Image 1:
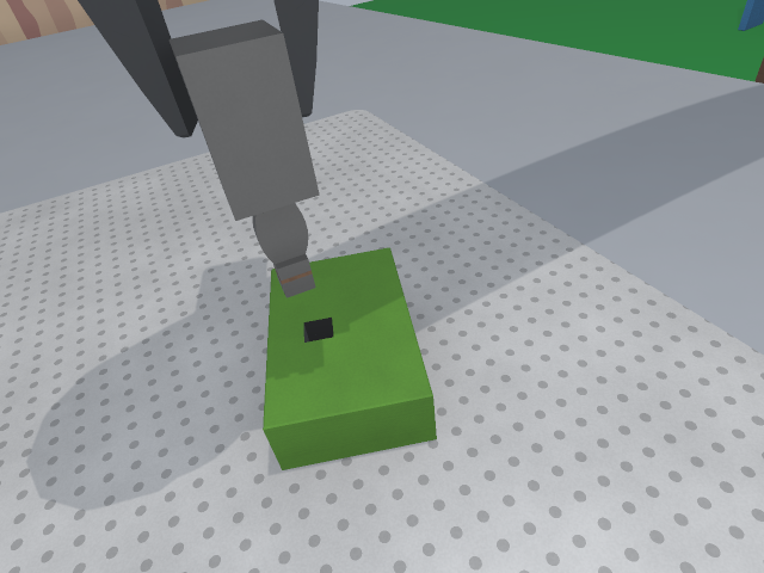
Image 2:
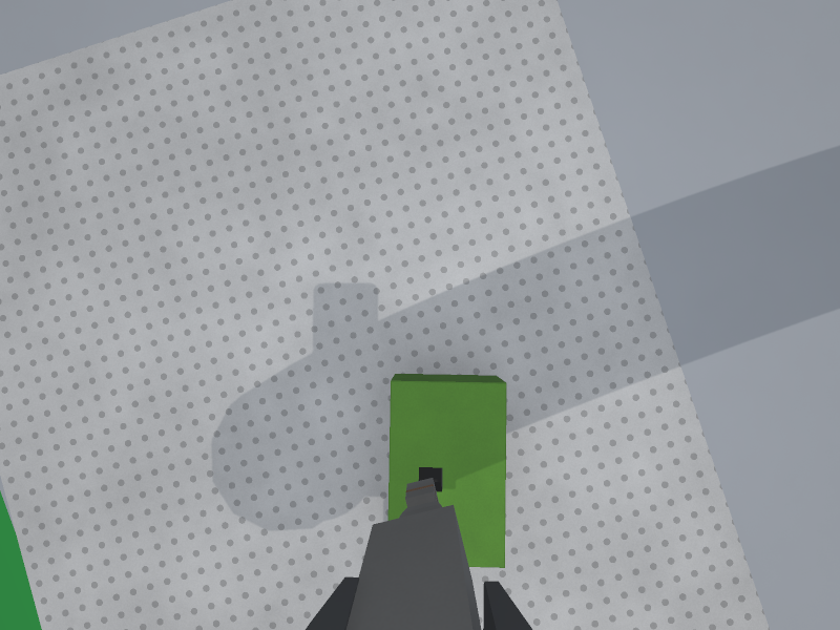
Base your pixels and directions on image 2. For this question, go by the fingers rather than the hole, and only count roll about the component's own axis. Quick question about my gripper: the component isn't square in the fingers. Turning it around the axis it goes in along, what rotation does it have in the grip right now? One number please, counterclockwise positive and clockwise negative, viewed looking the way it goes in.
15°

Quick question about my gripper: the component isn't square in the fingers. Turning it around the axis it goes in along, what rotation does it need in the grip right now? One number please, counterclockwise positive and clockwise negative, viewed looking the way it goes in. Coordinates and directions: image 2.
-15°

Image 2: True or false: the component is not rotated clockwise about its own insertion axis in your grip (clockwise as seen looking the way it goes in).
True

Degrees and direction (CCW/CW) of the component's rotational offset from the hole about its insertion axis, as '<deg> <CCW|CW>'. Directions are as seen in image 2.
15 CCW

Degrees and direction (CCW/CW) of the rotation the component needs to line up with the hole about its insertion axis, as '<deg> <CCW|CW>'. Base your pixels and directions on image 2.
15 CW

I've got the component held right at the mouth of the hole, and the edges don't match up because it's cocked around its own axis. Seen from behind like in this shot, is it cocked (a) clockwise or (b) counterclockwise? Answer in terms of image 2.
b

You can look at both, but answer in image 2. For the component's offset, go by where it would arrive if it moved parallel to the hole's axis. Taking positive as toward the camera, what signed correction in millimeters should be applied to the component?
-3.4 mm

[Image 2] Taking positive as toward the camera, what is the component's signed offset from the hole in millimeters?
+3.4 mm

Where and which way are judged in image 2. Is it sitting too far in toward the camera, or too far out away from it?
Too far in toward the camera

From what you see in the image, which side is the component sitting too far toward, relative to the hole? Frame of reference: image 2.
The left

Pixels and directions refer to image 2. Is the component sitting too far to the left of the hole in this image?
Yes

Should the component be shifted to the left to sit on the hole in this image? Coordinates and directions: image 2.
No
